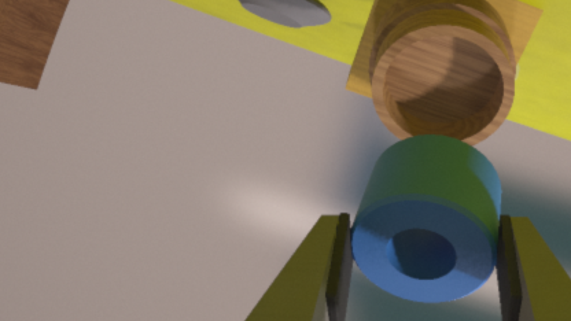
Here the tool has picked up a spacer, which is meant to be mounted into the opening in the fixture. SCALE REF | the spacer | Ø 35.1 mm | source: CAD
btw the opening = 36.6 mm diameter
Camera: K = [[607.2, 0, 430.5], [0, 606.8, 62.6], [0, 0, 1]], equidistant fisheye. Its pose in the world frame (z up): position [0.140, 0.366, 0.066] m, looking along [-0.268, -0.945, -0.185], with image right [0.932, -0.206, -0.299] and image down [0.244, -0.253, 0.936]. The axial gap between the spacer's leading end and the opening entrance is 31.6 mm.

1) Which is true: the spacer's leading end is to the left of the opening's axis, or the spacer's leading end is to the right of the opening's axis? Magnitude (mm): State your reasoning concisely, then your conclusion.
Leading end at x=435, y=190, opening at x=443, y=92
Gap along the axis ≈ 31.6 mm
Pushed straight in, it lands at x=434, y=127
Its miss has a component of 9.6 px to the left
Scale that way ≈ 3.28 px/mm
Offset = 9.6 / 3.28 = 2.9 mm
So: left, 2.9 mm

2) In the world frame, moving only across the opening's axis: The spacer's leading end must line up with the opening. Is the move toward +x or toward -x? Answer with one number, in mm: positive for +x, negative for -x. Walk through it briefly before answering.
Move to the right ≈ 2.9 mm, along [0.93, -0.19, -0.32]
Move further from the camera ≈ -12.6 mm, along [0.13, -0.64, 0.75]
x: 2.9 × 0.93 + -12.6 × 0.13 = 1.1 mm
So: 1.1

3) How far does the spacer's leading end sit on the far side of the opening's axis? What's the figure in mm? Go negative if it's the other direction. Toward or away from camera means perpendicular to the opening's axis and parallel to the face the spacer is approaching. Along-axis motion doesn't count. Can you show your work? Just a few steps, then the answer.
Leading end at x=435, y=190, opening at x=443, y=92
Gap along the axis ≈ 31.6 mm
Pushed straight in, it lands at x=434, y=127
Its miss has a component of 35.6 px further from the camera
Scale that way ≈ 2.83 px/mm
Offset = 35.6 / 2.83 = 12.6 mm
So: 12.6

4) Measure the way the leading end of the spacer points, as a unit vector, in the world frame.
[-0.22, -0.77, -0.60]

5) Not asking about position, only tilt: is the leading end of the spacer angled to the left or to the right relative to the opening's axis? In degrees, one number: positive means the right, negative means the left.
8

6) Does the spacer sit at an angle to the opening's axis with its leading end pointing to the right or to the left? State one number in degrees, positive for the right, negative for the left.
8

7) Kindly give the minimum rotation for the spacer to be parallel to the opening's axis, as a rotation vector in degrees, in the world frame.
[0, 5, -6]
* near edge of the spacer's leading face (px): x=433, y=134
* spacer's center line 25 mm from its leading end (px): x=421, y=253
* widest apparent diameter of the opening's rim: 121 px
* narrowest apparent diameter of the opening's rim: 106 px
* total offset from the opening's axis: 12.9 mm
